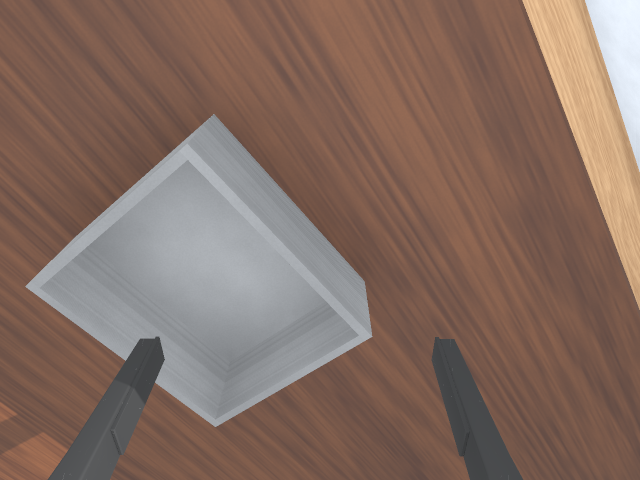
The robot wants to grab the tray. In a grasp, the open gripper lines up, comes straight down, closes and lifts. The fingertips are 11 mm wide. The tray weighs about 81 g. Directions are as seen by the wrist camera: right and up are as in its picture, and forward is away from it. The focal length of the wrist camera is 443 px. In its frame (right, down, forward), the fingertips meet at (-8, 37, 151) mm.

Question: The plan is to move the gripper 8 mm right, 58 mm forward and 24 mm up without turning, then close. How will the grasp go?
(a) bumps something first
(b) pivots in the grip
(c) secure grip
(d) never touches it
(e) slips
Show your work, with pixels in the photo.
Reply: Open fingertips: (222, 266) and (418, 266)
Their height above the table: 10 mm
Way in: clear.
The fingers overlap it by 31 mm from their tips.
Width at the pads: 12 mm
Once gripped, the pads press on it head-on.
Weight: about 81 g
Center of mass: (217, 276), 55 mm horizontally from the middle of where it's gripped
The pads can hold that.
Answer: c
